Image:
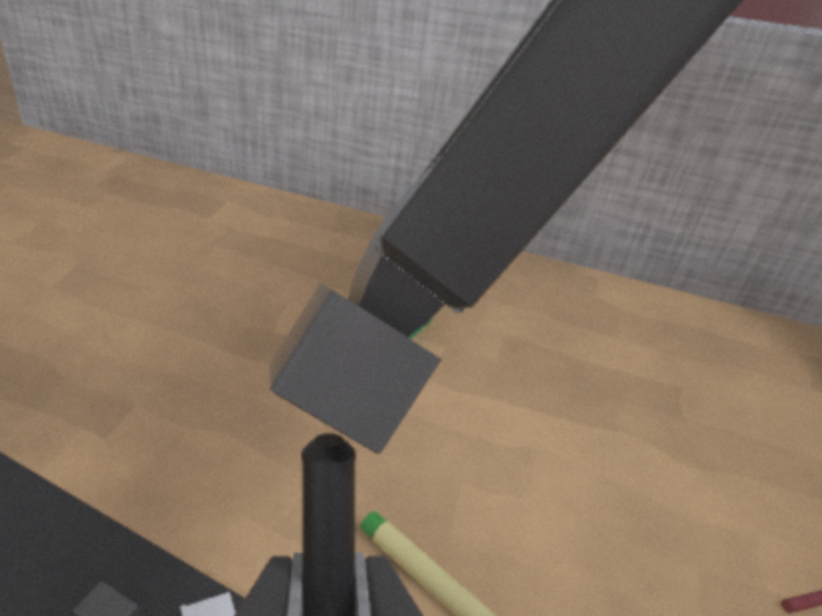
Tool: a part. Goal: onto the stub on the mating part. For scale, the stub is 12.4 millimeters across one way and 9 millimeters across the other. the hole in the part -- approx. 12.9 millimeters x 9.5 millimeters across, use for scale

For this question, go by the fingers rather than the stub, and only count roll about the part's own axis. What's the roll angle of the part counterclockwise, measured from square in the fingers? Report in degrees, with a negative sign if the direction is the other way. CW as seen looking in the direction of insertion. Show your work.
Across its leading end, its midline runs from (268, 375) to (369, 435)
Square in the fingers, that would run from (269, 374) to (370, 437)
So it's rolled about 6° counterclockwise
Answer: 6
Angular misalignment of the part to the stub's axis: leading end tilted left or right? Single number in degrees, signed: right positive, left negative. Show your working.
Leading end at (320, 406)
20 mm back along its center line: (385, 302)
If it were straight, that would be at (319, 283)
The difference has a component of 66.4 px right
At about 6.24 px/mm, that's 66.4 / 6.24 = 10.6 mm
Its rear end leans asin(10.6 / 20) = 32° that way, so its leading end points left
Answer: -32
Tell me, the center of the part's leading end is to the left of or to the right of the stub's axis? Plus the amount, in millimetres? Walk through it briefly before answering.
Leading end at (320, 406), stub at (328, 439)
Gap along the axis ≈ 5.4 mm
Pushed straight on, it lands at (320, 437)
Its miss has a component of 8.7 px left
Scale that way ≈ 6.09 px/mm
Offset = 8.7 / 6.09 = 1.4 mm
Answer: Left, 1.4 mm
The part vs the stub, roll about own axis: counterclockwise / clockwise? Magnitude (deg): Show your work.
Across its leading end, its midline runs from (268, 375) to (369, 435)
Matched to the stub, that would run from (269, 374) to (370, 437)
So it's rolled about 6° counterclockwise
Answer: Counterclockwise, 6 degrees
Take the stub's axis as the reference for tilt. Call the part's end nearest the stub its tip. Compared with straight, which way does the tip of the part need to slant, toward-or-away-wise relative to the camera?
Away from the camera
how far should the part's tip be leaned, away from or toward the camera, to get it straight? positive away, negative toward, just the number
+2°
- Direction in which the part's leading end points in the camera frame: [-0.53, 0.84, 0.08]
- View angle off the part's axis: 81 degrees
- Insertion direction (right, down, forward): [0.00, 0.99, 0.14]
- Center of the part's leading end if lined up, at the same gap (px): (328, 407)
